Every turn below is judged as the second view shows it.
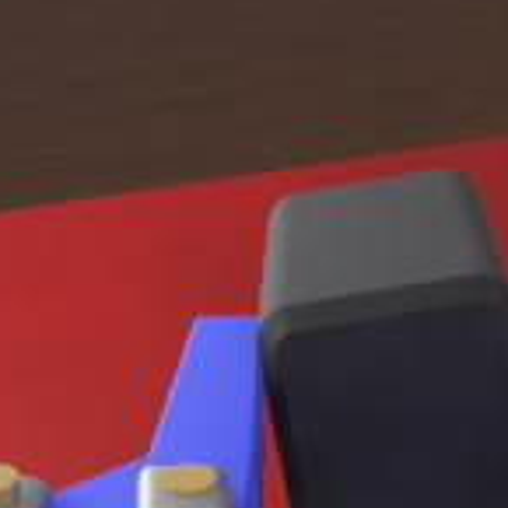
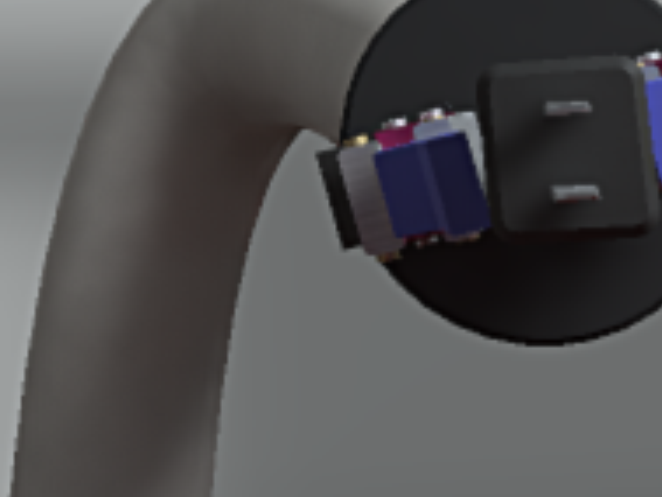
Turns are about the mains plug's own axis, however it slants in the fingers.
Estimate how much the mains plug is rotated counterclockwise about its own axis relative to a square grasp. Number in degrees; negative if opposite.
-10
